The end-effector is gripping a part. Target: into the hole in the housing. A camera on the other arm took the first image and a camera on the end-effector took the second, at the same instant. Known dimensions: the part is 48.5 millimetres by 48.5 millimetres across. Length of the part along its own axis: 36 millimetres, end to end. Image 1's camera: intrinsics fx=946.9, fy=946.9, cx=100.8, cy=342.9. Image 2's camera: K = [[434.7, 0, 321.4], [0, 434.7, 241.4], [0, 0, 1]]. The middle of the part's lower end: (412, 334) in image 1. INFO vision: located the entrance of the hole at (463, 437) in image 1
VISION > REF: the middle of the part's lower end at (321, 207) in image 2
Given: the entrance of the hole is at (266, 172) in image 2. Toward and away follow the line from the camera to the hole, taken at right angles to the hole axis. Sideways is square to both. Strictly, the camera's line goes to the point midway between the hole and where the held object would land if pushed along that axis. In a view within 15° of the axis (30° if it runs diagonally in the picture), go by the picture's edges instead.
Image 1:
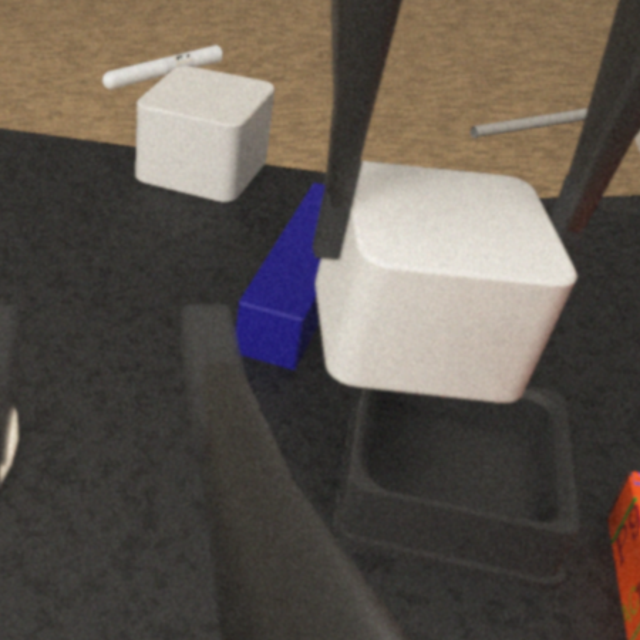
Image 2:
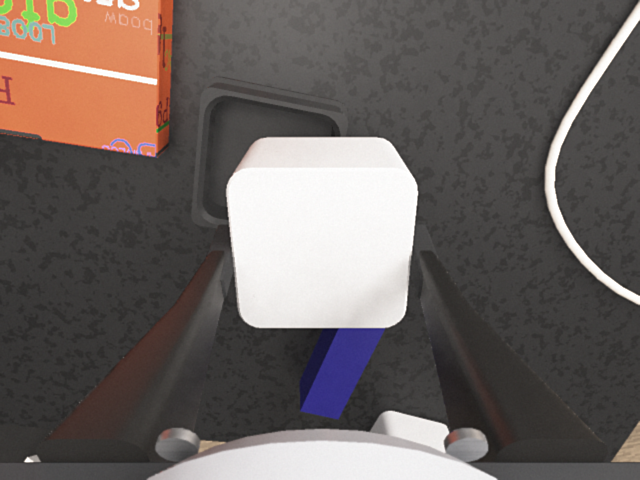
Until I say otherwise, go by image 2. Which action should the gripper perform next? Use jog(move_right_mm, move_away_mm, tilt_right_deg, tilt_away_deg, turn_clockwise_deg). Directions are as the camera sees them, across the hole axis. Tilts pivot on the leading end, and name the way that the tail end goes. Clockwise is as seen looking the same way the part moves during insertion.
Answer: jog(-20.3, -2.9, 4, 0, 11)
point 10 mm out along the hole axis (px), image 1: (472, 411)
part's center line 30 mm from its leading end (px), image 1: (445, 238)
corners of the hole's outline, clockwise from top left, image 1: (380, 366), (552, 398), (563, 522), (366, 480)
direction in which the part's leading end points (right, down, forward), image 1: [-0.06, 0.77, 0.64]
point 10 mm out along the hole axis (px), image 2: (265, 179)
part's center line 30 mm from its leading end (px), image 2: (321, 246)
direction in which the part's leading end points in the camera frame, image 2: [0.00, -0.43, 0.90]
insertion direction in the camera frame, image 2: [-0.07, -0.44, 0.90]
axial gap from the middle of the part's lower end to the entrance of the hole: 3.30 cm
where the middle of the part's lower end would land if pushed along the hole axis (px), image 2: (316, 178)
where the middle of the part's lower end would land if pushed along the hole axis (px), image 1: (388, 424)
